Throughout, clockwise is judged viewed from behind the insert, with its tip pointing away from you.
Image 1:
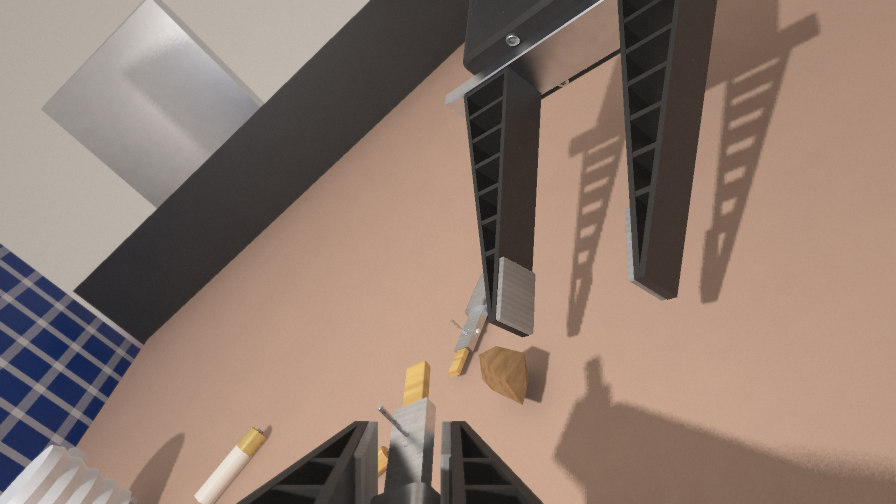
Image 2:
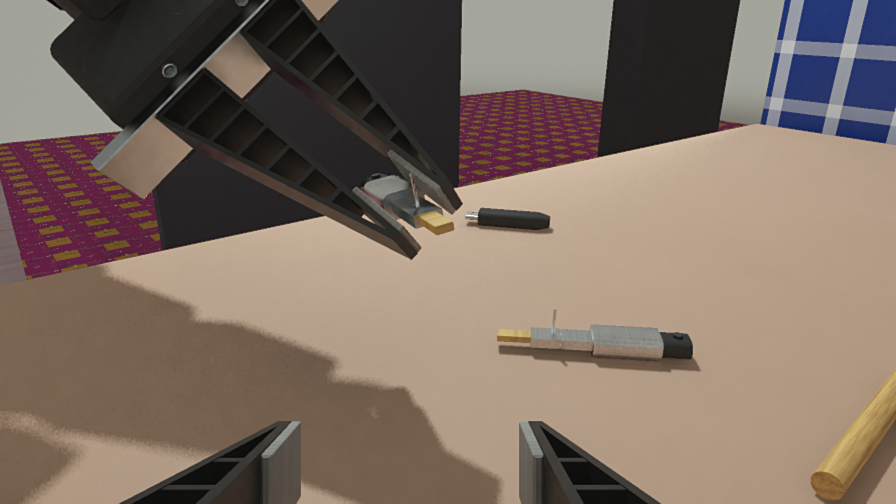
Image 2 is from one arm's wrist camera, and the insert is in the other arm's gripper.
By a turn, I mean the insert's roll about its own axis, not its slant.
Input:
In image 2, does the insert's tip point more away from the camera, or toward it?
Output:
toward

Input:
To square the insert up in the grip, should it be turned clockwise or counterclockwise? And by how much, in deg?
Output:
clockwise, 31.7 deg
